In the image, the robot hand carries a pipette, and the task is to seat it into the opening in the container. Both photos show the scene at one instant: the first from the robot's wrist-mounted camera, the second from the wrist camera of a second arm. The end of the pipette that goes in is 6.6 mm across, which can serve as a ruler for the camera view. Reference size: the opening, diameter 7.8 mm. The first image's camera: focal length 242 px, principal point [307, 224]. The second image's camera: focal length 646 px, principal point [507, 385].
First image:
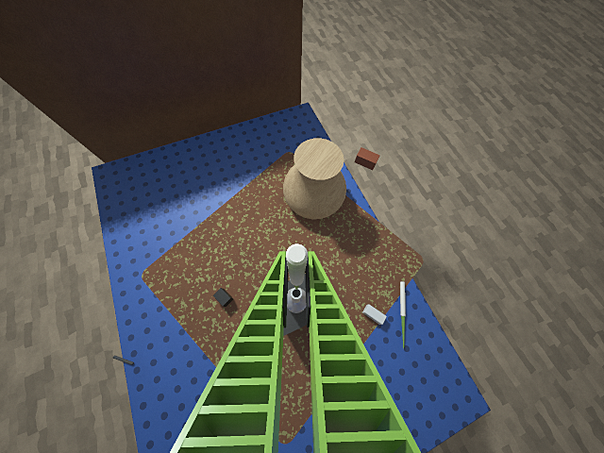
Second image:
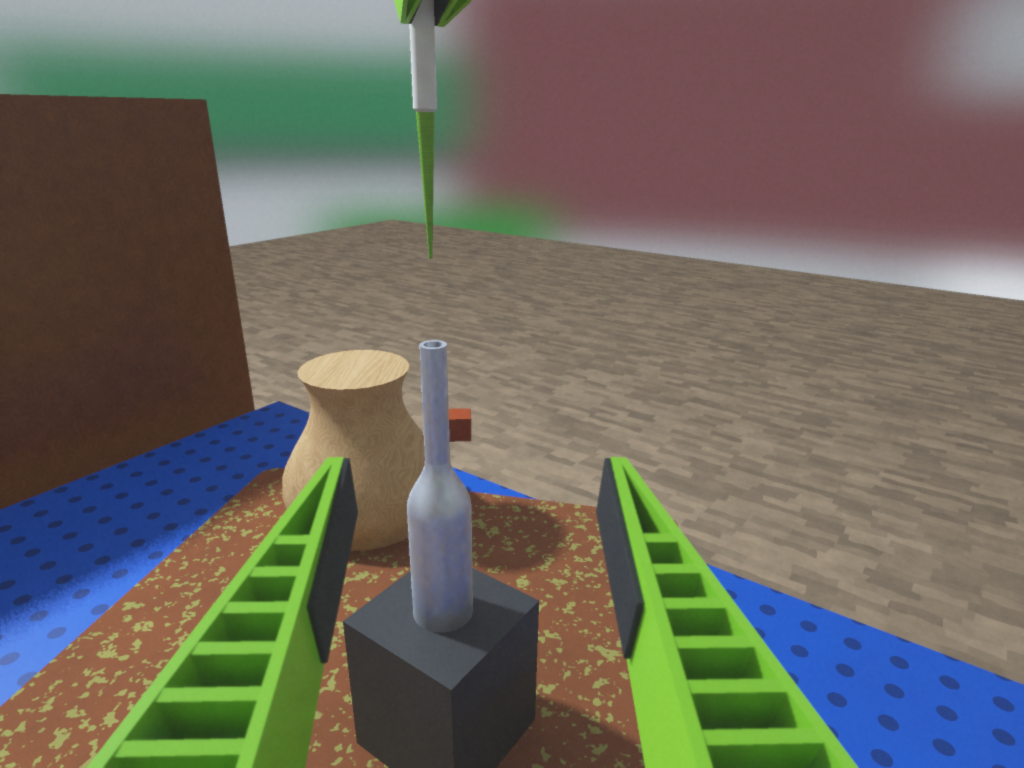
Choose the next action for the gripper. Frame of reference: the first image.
It's lined up and straight, so guide it straight in.
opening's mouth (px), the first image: [296, 293]
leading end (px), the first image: [296, 289]
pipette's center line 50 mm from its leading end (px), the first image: [296, 279]
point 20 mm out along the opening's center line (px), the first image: [296, 290]
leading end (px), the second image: [430, 258]
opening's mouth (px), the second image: [433, 344]
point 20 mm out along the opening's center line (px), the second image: [431, 296]
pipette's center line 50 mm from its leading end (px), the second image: [425, 119]
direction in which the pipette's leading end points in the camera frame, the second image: [-0.01, 0.92, 0.39]
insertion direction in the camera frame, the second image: [-0.01, 0.92, 0.39]
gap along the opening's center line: 35 mm
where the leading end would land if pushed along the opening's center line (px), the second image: [433, 344]
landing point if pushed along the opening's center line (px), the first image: [296, 293]
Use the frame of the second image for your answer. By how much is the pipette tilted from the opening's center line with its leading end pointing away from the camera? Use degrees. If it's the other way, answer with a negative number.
0
